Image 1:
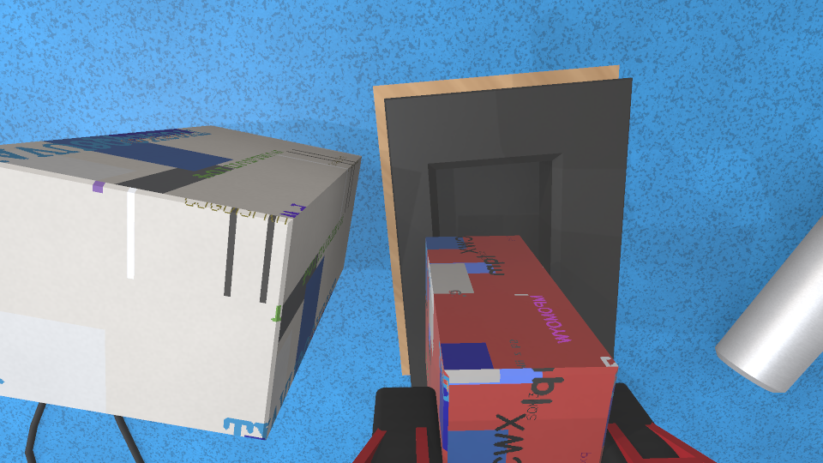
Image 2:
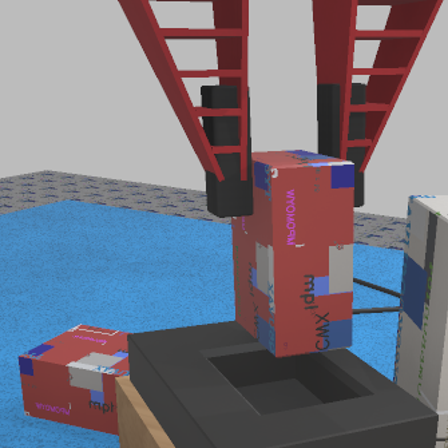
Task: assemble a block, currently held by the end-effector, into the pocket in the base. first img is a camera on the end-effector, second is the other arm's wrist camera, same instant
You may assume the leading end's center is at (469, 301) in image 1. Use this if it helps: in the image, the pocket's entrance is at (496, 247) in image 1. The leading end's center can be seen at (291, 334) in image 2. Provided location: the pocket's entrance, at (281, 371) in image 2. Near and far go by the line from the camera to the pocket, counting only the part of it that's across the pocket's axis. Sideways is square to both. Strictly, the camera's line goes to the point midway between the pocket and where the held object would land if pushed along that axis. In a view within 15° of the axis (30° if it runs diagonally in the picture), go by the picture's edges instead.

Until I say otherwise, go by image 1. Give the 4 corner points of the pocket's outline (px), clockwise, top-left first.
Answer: (436, 170), (554, 161), (551, 316), (445, 323)
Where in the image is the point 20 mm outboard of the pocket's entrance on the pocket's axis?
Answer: (513, 277)
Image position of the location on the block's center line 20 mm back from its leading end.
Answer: (483, 346)
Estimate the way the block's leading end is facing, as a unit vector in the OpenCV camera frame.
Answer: [-0.02, -0.34, 0.94]
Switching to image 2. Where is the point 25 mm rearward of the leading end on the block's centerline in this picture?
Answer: (289, 252)
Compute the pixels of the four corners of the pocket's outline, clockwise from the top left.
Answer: (206, 351), (296, 339), (364, 392), (263, 411)
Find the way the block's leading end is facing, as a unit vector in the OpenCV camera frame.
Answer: [0.01, 0.93, 0.36]
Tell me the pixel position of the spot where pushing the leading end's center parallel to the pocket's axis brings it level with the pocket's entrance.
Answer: (290, 352)
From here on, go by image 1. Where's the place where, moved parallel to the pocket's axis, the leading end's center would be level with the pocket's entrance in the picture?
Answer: (467, 291)
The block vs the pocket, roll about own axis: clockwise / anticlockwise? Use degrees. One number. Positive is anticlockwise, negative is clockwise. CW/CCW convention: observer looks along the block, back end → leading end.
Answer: -3.9
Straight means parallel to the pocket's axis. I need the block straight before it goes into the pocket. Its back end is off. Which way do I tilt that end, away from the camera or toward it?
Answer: Toward the camera.
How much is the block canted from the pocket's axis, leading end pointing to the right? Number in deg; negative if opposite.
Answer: -0.3
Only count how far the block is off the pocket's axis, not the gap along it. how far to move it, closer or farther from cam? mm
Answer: closer, 9.0 mm
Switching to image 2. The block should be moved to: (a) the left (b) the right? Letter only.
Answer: a
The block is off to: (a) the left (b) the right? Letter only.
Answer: b
